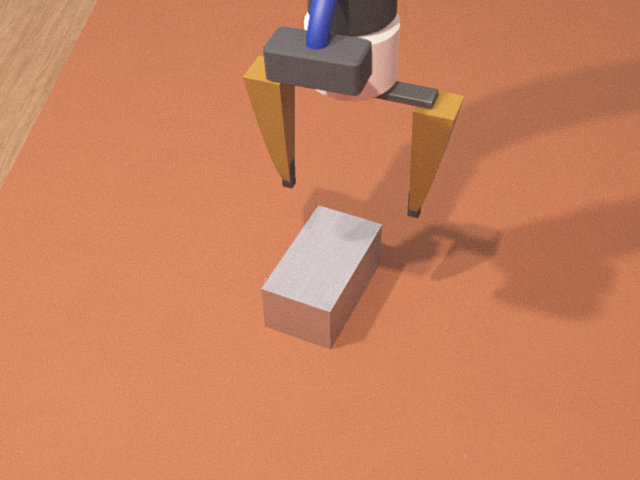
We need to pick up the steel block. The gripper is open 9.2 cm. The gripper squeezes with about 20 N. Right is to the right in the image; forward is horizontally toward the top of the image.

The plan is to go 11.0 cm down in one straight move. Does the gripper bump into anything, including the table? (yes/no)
yes
